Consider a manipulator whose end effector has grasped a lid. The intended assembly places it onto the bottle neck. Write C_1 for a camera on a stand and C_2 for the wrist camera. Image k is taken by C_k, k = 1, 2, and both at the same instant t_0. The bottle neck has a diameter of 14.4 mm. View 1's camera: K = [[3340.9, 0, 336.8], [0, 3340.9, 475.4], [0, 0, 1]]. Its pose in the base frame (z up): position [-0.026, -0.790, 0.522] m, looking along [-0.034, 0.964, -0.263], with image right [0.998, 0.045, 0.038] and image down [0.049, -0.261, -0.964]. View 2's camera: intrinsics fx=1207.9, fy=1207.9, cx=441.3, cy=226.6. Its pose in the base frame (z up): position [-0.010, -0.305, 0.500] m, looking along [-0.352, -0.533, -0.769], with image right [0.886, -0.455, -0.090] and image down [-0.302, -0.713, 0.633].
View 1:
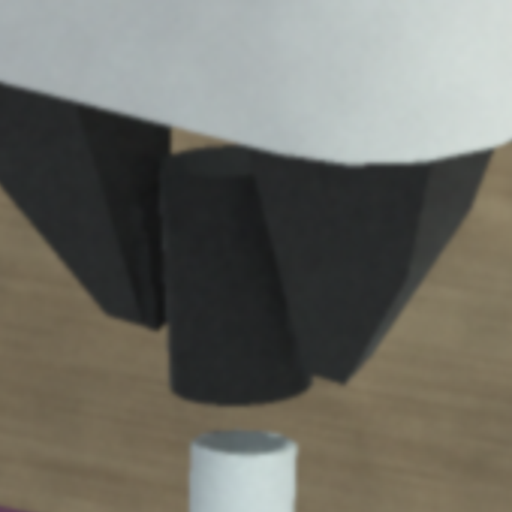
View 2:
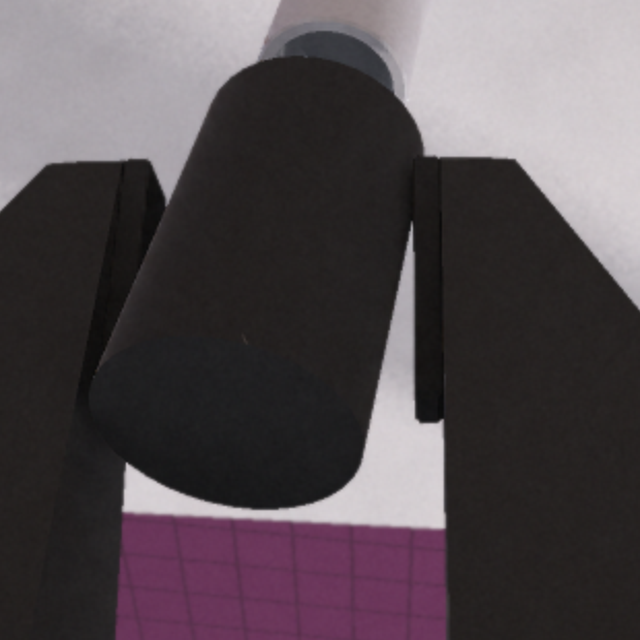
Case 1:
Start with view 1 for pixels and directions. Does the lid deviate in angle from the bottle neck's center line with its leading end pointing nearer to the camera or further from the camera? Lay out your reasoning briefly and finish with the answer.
If it were straight, the lid would be seen about 76° from end-on
It's seen about 74° from end-on
Its back end leans 76 - 74 = 2° nearer to the camera, so its leading end points further from the camera
Answer: Further
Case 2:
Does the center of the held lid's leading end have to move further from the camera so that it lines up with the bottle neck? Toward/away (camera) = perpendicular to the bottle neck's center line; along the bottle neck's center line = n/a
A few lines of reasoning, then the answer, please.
View 1: leading end at (241, 386), bottle neck at (243, 442)
View 2: leading end at (315, 144), bottle neck at (331, 86)
Let g be the gap along the axis, d the offset away from view 1's camera, and s the offset to the right in view 1
s ≈ -0.6 mm
In view 1 it looks 7.6 mm out along the axis: 0.97 g + 0.25 d = 7.6
In view 2 it looks 0.2 mm across the axis (right is positive): -0.74 d + 0.67 s = 0.2
Solving: g = 8.0 mm, d = -0.8 mm
Answer: Yes
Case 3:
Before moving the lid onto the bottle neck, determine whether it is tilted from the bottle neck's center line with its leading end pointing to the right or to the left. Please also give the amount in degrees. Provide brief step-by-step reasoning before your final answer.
Leading end at (241, 386)
30 mm back along its center line: (233, 169)
If it were straight, that would be at (248, 167)
The difference has a component of 14.9 px to the left
At about 7.52 px/mm, that's 14.9 / 7.52 = 2.0 mm
Its back end leans asin(2.0 / 30) = 4° that way, so its leading end points to the right
Answer: Right, 4°
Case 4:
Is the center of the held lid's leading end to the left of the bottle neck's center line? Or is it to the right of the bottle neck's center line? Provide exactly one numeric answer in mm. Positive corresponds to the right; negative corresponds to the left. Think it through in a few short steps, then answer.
Leading end at (241, 386), bottle neck at (243, 442)
Gap along the axis ≈ 8.0 mm
Pushed straight on, it lands at (239, 443)
Its miss has a component of 4.2 px to the left
Scale that way ≈ 7.34 px/mm
Offset = 4.2 / 7.34 = 0.6 mm
Answer: -0.6
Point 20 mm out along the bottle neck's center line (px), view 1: (248, 299)
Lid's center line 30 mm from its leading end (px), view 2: (231, 415)
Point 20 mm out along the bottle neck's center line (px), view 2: (291, 221)
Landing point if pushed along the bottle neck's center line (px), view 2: (330, 94)
